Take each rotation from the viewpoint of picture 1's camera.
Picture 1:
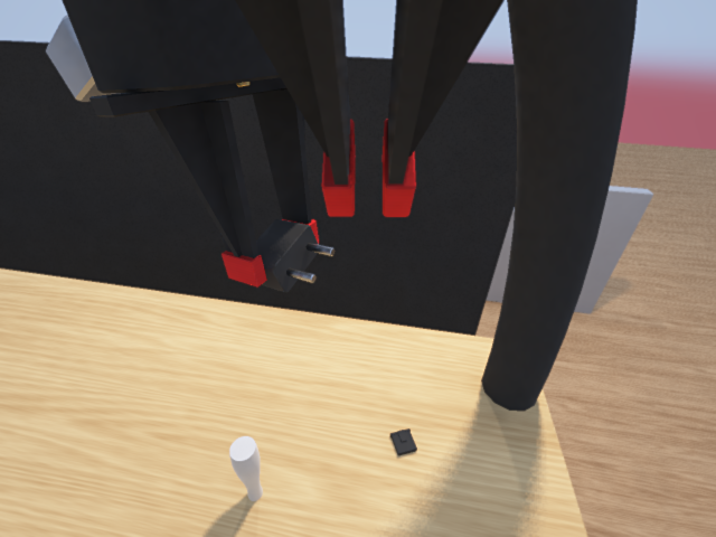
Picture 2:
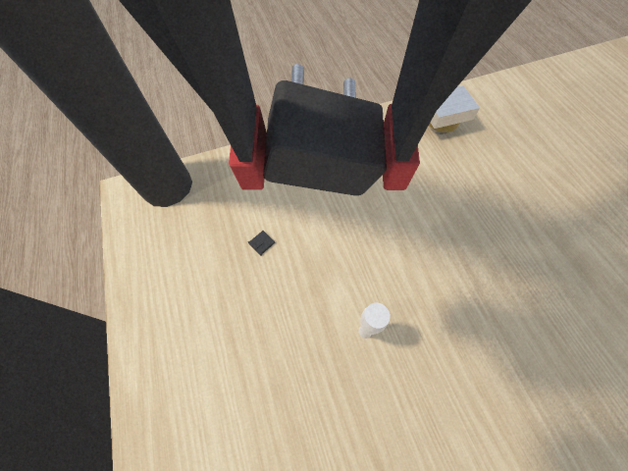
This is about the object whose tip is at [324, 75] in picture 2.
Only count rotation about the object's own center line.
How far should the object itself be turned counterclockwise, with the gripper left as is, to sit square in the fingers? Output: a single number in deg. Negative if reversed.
-18
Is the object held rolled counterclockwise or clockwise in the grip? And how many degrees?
Counterclockwise, 18°
